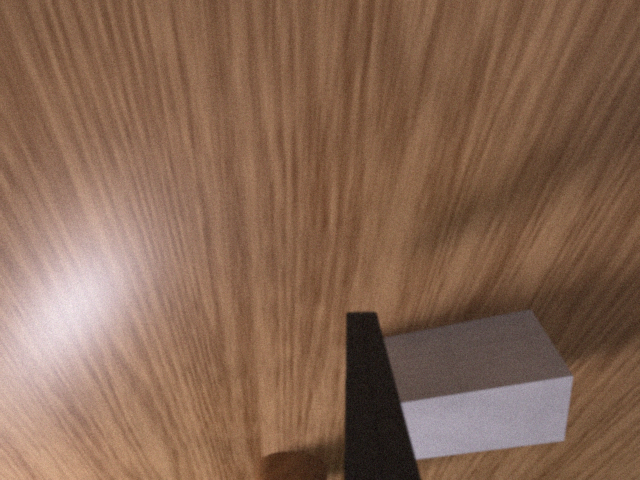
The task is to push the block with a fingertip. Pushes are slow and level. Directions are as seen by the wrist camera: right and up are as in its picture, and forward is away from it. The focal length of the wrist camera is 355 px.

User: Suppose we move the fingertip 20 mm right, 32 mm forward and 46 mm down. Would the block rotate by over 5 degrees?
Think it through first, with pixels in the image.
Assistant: The push goes from (360, 316) to (393, 395).
In the image, it goes mostly down.
The center of mass is at (455, 389). Projected to the push's height, it's at (458, 400).
The push's line passes left of the center of mass.
Pushing down, left of the center of mass, turns it counterclockwise.
Answer: Yes.
